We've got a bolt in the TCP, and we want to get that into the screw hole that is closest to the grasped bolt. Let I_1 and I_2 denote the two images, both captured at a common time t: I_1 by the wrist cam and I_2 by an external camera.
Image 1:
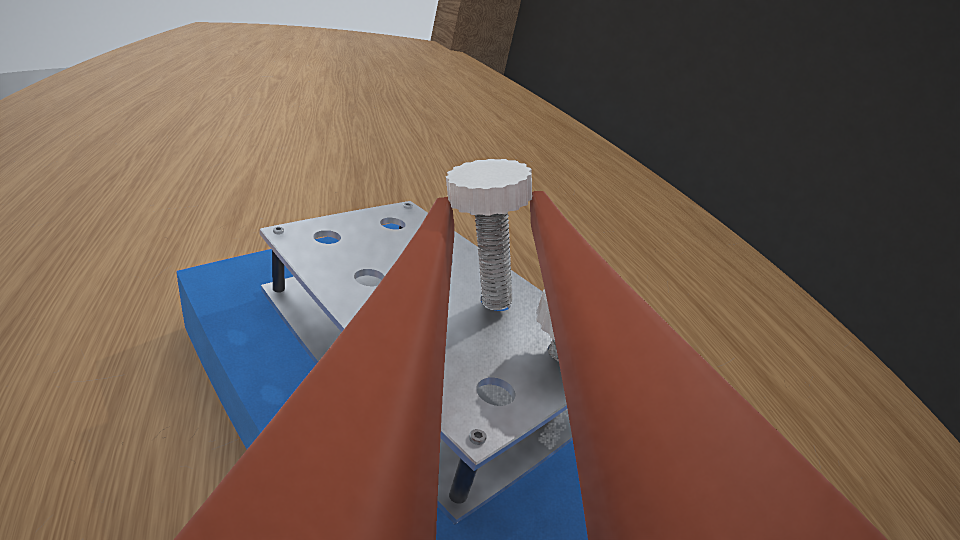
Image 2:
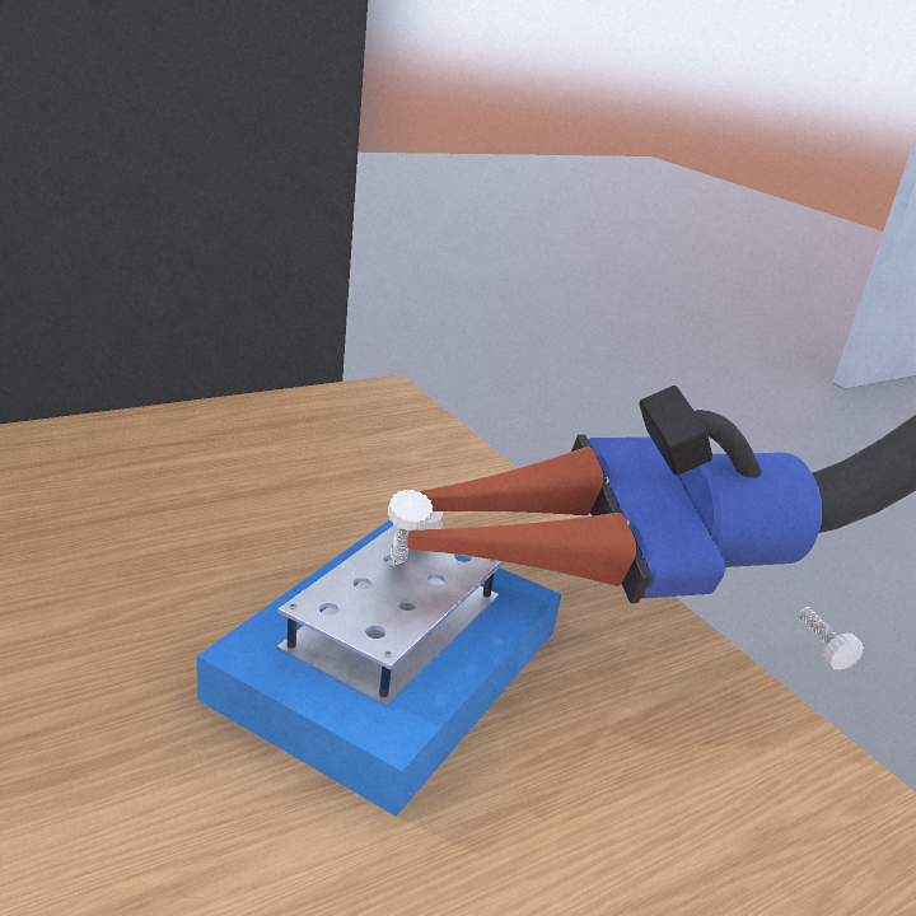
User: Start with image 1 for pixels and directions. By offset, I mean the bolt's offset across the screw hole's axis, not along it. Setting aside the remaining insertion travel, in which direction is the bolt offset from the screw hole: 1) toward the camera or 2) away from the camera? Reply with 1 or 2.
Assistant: 1
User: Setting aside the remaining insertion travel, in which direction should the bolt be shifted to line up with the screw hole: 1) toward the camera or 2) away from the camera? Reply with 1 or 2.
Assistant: 2
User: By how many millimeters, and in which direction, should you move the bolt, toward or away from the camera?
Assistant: 3 mm away from the camera
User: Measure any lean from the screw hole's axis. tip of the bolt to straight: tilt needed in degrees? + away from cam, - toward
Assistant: -4°
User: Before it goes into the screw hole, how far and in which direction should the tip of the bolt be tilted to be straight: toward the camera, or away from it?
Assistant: 4° toward the camera
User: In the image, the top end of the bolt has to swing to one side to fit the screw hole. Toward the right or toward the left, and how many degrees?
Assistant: Toward the right, 16°
